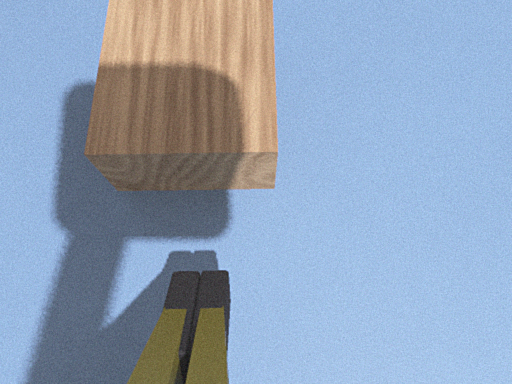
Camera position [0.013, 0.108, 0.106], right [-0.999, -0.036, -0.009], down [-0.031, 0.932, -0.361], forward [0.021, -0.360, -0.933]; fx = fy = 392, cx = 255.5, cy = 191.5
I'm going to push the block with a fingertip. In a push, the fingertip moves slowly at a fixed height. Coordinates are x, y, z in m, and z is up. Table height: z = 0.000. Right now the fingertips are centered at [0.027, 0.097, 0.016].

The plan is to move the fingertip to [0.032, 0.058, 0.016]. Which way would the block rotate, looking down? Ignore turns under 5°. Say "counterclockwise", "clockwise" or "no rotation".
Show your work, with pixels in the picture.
The push goes from [202, 286] to [194, 133].
In the picture, it goes mostly up.
The center of mass is at [193, 96]. Projected to the push's height, it's at [191, 88].
The push's line passes through the center of mass.
Pushing up, through the center of mass, slides it with almost no turn.
Answer: no rotation

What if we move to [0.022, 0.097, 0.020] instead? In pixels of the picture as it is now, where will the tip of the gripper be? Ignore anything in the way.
[221, 284]
